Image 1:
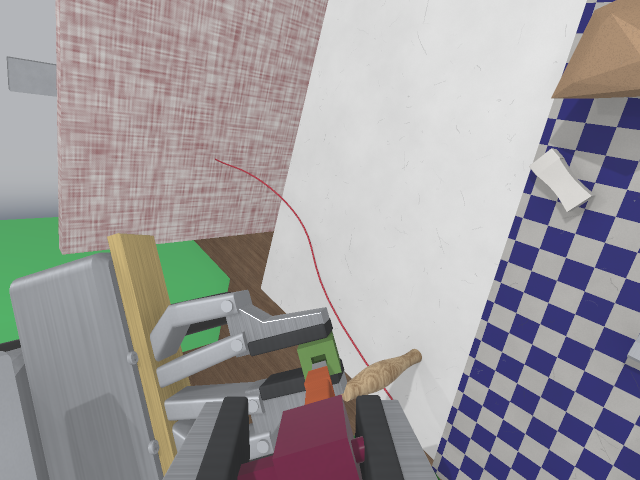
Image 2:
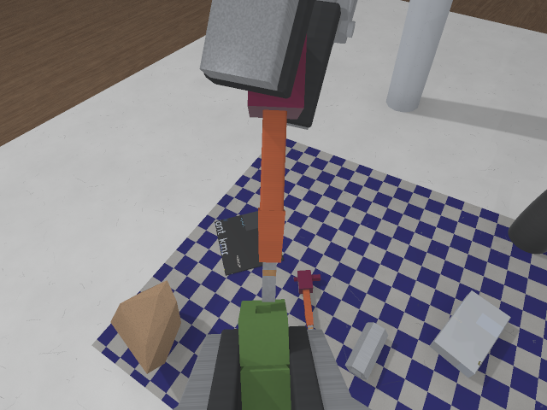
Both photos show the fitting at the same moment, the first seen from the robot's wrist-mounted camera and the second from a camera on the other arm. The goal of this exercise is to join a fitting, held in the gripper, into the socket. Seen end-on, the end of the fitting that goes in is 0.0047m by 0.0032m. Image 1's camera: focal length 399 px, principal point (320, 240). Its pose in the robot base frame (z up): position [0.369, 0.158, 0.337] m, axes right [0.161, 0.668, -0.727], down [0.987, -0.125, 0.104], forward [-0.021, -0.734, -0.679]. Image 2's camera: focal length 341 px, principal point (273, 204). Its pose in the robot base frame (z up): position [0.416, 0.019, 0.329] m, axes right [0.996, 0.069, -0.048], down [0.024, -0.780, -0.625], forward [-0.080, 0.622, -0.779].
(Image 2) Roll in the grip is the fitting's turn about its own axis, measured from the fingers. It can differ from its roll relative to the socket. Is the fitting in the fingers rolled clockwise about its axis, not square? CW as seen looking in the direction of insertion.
No
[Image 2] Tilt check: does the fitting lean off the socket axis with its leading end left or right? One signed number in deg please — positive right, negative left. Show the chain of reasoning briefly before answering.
Leading end at (268, 298)
30 mm back along its center line: (272, 176)
If it were straight, that would be at (263, 176)
The difference has a component of 8.7 px right
At about 4.18 px/mm, that's 8.7 / 4.18 = 2.1 mm
Its rear end leans asin(2.1 / 30) = 4° that way, so its leading end points left
=> -4
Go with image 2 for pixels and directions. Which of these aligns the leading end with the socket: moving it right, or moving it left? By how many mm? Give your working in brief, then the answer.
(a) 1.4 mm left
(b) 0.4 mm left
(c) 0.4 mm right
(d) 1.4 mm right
Leading end at (268, 298), socket at (263, 309)
Gap along the axis ≈ 2.6 mm
Pushed straight in, it lands at (268, 308)
Its miss has a component of 5.5 px right
Scale that way ≈ 4.06 px/mm
Offset = 5.5 / 4.06 = 1.4 mm
=> a
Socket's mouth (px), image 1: (319, 360)
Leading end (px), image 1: (320, 366)
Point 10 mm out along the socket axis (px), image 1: (318, 368)
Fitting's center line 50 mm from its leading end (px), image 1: (319, 439)
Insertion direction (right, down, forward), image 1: [0.02, 0.07, 1.00]
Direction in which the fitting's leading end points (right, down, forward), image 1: [0.00, 0.00, 1.00]
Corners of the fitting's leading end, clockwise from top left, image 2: (261, 295), (274, 295), (275, 302), (261, 301)
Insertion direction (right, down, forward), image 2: [0.04, 1.00, 0.08]
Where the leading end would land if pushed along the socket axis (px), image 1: (320, 364)
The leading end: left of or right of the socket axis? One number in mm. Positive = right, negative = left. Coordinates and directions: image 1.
0.3
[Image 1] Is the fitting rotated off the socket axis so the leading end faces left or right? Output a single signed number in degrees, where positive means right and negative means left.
-1
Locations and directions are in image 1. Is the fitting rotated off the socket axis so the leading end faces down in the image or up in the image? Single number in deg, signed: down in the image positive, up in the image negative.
-4
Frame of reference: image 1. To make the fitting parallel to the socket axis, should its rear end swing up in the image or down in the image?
Up
